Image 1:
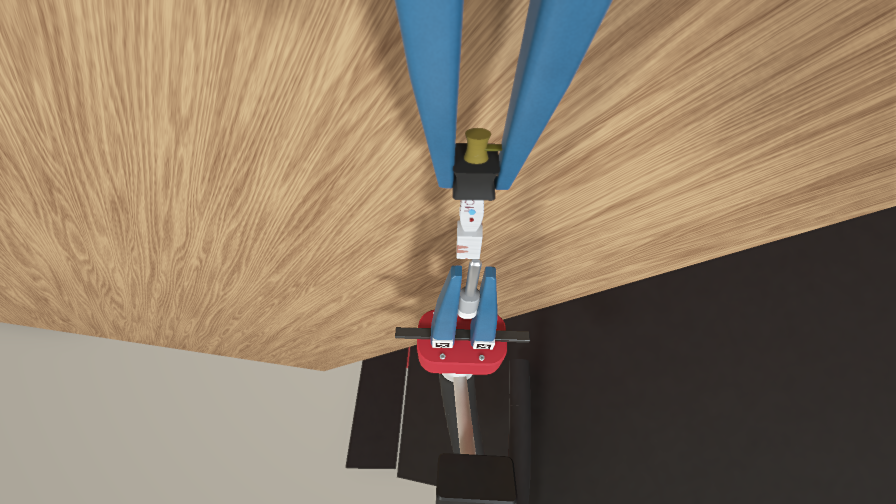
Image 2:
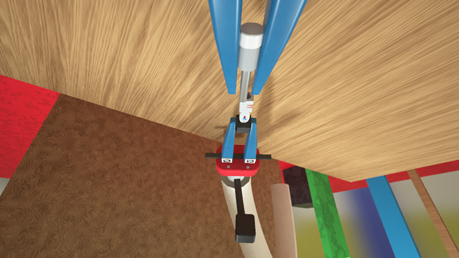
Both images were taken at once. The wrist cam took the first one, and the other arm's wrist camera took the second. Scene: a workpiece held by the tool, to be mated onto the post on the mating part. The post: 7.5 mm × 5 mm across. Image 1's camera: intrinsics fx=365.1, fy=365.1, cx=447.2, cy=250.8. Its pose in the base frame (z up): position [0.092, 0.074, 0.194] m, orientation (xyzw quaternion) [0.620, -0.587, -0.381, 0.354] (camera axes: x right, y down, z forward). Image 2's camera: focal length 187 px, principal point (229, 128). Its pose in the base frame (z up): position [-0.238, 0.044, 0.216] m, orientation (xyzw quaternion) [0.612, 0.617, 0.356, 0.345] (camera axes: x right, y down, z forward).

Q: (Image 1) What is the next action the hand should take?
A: Tilt the workpiece's back end 2° nearer to the camera, pivoting on its leading end. Move the workpiece 5.4 mm to the right and 5.3 mm nearer to the camera. Then push it straight on.
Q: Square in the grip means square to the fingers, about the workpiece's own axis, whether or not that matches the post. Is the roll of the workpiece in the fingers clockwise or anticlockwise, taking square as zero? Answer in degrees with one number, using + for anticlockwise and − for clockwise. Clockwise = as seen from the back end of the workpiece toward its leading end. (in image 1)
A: 0
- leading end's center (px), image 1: (467, 251)
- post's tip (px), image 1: (475, 261)
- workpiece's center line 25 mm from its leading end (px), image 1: (470, 224)
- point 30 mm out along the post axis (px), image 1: (481, 231)
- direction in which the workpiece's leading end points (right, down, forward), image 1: [0.00, 0.56, 0.83]
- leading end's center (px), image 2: (247, 96)
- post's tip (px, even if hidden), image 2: (242, 101)
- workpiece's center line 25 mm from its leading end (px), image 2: (245, 109)
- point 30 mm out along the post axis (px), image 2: (240, 116)
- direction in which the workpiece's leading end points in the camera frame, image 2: [-0.01, -0.41, -0.91]
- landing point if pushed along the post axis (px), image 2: (247, 96)
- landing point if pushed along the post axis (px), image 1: (467, 251)
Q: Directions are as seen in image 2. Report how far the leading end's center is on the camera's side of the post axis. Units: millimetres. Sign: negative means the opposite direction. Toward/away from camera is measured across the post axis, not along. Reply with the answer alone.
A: -6.6
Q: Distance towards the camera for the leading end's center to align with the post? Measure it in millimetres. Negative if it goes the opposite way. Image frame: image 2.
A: 6.6
